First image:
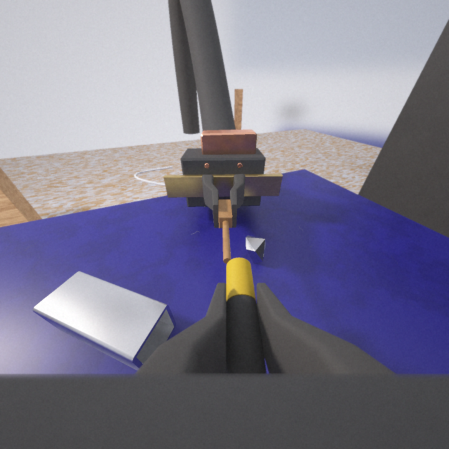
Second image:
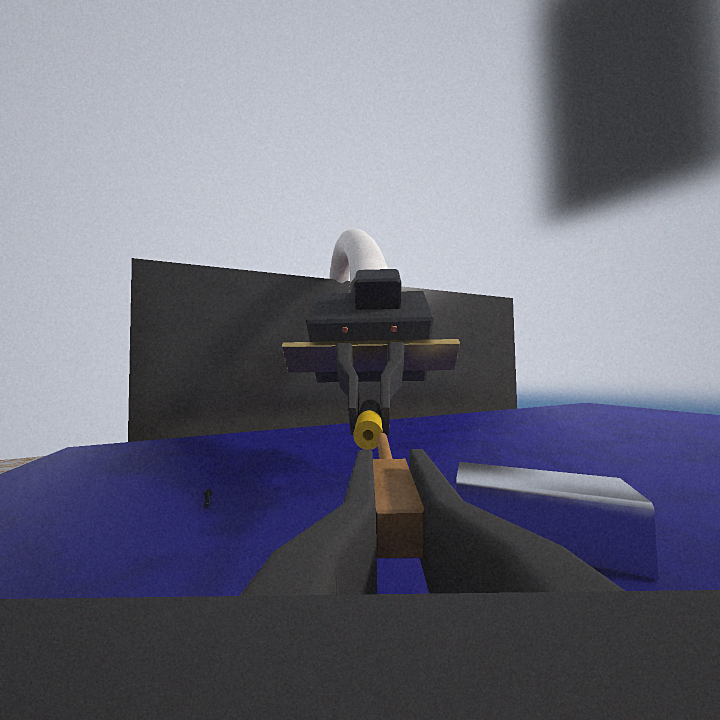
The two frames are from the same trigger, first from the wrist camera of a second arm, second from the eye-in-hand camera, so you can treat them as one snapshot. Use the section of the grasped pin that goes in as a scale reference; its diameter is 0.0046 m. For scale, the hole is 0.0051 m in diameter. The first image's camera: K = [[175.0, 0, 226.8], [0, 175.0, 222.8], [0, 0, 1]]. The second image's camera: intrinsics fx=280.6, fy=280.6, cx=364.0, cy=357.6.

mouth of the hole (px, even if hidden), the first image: (238, 266)
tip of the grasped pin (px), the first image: (227, 261)
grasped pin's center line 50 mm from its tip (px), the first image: (225, 215)
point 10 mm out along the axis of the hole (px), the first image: (237, 253)
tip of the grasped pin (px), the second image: (382, 437)
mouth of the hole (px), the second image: (368, 435)
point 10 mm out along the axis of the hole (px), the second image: (367, 442)
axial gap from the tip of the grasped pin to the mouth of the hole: 4 mm
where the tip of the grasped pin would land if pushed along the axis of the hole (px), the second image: (381, 435)
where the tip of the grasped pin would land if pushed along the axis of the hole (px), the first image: (227, 266)

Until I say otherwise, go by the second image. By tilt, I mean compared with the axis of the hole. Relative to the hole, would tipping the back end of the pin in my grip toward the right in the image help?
No

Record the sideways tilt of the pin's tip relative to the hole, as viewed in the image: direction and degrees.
Left, 2°

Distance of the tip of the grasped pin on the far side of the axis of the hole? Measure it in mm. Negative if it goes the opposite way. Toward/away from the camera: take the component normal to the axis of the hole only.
0

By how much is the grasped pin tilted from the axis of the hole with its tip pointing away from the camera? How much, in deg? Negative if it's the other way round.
1

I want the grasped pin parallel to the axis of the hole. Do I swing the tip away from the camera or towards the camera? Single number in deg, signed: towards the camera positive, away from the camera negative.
1

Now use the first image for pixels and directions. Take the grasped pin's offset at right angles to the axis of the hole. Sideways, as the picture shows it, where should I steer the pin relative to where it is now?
Further right

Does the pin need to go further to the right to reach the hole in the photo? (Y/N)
Y
